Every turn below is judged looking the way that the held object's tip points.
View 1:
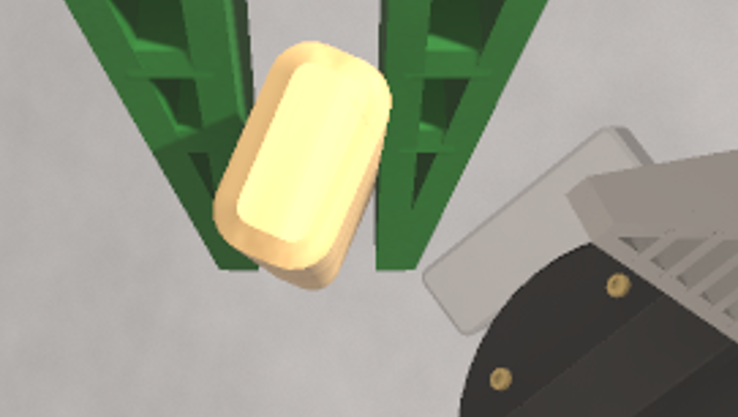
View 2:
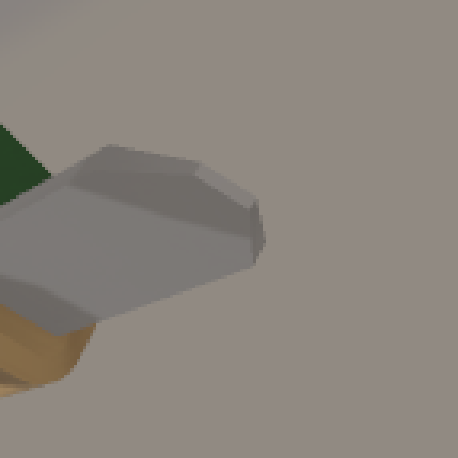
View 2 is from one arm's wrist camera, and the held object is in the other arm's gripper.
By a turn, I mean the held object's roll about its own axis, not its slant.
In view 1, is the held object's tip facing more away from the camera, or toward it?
Away

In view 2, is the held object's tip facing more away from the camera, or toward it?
Toward

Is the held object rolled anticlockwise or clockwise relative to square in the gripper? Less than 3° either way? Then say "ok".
Clockwise
